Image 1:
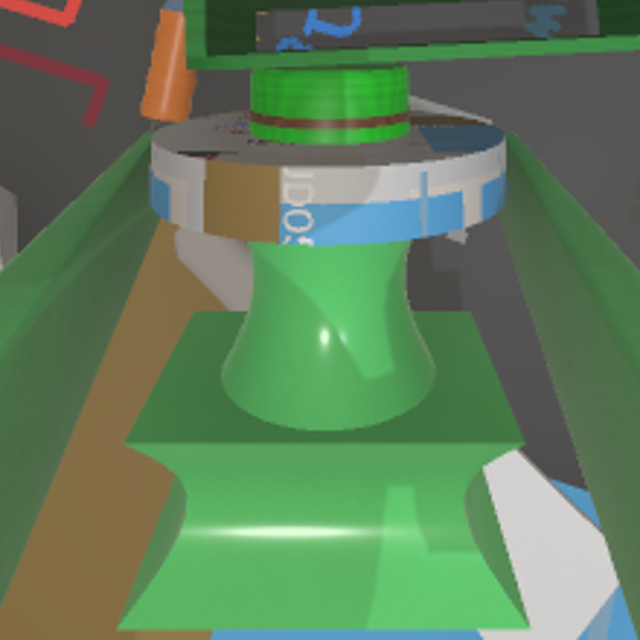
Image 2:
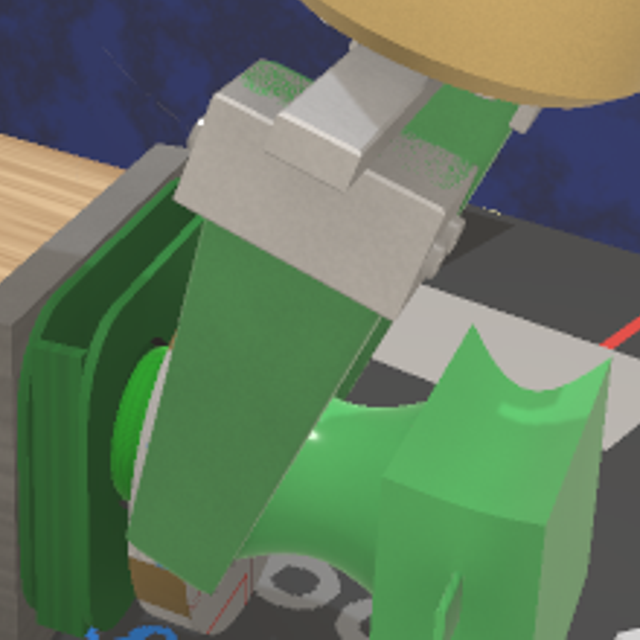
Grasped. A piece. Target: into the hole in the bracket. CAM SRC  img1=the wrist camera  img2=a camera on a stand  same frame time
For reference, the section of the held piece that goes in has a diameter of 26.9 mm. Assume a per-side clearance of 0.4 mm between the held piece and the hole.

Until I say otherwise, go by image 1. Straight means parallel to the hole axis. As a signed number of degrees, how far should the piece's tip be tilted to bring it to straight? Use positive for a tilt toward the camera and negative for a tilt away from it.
-2°
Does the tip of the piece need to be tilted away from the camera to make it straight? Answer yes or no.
yes
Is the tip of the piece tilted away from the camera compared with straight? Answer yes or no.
no
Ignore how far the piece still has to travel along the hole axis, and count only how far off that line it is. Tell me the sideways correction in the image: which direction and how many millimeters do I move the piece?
Right, 3.3 mm
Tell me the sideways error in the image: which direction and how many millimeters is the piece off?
Left, 3.3 mm
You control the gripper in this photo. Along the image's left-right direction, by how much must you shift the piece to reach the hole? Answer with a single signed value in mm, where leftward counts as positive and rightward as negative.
-3.3 mm
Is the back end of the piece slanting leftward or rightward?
It slants leftward.
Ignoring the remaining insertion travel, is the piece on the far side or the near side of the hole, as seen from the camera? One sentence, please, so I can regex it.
It is on the near side.
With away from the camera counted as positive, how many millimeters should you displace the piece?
2.0 mm
